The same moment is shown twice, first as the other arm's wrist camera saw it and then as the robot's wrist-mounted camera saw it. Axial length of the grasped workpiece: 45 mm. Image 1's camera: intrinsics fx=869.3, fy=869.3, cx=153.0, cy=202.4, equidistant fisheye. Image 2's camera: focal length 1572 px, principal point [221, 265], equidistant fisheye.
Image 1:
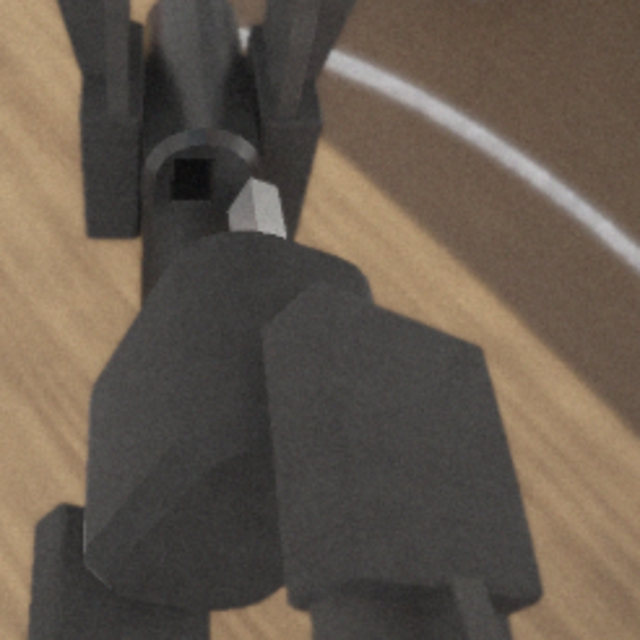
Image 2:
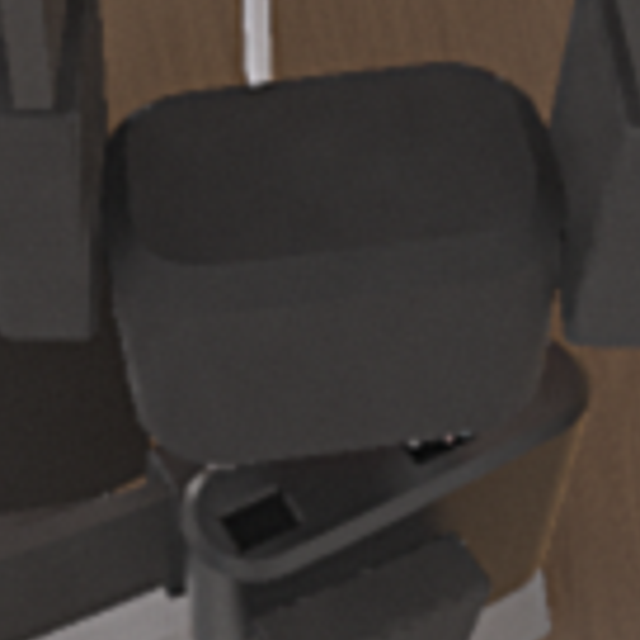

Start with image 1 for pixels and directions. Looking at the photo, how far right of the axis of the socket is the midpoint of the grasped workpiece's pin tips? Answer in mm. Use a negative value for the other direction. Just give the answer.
3.7
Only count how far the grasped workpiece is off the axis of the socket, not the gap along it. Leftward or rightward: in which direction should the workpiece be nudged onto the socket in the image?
Leftward
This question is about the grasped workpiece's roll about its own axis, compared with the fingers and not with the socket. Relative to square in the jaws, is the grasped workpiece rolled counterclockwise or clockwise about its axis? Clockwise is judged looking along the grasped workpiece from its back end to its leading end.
counterclockwise
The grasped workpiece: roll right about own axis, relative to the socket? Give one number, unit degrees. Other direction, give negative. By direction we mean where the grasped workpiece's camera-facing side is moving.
22
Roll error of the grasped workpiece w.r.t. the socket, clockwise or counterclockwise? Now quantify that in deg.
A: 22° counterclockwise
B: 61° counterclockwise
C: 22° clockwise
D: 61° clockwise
C
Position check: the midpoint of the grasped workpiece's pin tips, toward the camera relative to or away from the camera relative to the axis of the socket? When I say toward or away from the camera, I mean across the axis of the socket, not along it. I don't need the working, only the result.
away
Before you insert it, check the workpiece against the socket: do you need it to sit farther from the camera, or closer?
Closer
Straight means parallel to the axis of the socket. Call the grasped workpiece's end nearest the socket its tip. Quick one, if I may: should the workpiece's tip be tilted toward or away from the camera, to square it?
Toward
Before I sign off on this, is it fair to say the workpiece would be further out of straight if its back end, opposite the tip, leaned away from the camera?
No
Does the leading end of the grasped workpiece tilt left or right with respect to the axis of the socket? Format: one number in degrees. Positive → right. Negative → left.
0
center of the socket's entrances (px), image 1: [187, 241]
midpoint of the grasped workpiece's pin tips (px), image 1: [214, 252]
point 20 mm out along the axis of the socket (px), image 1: [193, 354]
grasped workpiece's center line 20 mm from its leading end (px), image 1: [225, 363]
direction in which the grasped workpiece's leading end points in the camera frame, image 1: [-0.01, -0.64, 0.77]
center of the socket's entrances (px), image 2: [349, 475]
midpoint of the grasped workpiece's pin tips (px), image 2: [335, 439]
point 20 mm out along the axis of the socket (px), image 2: [357, 366]
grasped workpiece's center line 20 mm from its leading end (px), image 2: [333, 330]
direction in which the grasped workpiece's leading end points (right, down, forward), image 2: [0.07, 0.62, 0.78]
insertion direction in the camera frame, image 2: [0.03, 0.64, 0.77]
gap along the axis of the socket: 1.9 mm
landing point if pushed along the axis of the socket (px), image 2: [335, 448]
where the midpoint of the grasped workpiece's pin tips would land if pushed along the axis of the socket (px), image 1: [214, 243]
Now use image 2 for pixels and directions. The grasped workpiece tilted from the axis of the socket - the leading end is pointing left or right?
right
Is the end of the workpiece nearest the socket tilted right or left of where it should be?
right
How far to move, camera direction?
3.3 mm toward the camera.
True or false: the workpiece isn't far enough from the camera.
False
